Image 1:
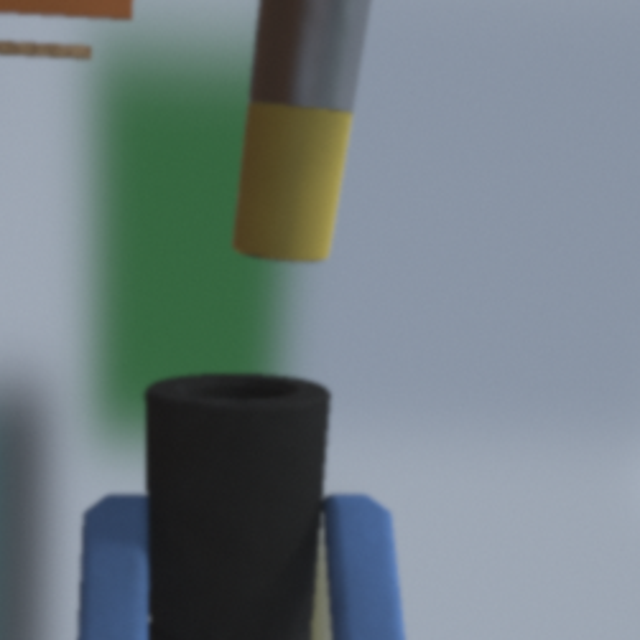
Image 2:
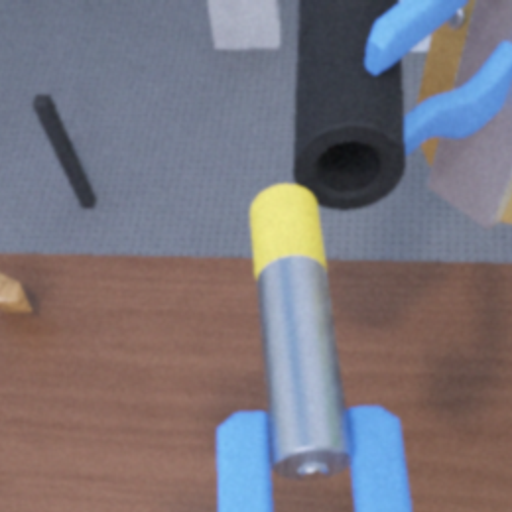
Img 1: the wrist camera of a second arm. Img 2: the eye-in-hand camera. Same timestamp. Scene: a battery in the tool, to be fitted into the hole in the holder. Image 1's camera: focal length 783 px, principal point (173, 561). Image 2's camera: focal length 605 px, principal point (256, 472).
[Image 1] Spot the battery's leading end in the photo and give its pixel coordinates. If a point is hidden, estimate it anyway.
(279, 254)
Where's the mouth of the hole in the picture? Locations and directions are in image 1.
(237, 387)
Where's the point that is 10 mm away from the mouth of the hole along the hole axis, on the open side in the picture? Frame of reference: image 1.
(240, 284)
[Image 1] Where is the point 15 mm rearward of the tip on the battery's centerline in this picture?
(301, 94)
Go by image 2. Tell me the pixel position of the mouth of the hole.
(348, 171)
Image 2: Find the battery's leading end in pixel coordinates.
(283, 210)
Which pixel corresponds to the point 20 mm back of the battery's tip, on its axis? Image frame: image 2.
(295, 314)
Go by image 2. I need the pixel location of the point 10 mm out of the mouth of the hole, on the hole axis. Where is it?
(348, 220)
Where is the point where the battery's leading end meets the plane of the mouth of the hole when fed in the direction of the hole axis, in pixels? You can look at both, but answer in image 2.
(286, 148)
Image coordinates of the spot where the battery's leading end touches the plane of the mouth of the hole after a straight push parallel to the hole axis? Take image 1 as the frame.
(274, 370)
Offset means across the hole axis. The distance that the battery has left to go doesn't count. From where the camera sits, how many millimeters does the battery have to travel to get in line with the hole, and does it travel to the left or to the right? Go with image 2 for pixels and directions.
10.4 mm, to the right
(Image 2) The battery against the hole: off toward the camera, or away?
toward the camera
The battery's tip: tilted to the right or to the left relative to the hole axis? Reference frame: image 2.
left
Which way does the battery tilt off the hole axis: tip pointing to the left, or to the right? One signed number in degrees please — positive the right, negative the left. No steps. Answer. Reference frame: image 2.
-7
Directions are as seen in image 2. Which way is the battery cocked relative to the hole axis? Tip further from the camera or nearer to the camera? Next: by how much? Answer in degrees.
5° further
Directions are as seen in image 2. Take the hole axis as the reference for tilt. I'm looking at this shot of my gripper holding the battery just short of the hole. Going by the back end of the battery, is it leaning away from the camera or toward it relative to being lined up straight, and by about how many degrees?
Toward the camera, 5°
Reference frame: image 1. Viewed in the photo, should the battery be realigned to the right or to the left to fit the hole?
Left
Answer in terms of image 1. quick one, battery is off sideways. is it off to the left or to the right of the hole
to the right
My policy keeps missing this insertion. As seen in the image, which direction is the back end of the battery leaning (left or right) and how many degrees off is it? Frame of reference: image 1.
Right, 5 degrees
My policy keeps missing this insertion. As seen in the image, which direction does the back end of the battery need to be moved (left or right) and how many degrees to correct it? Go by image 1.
Left, 5 degrees
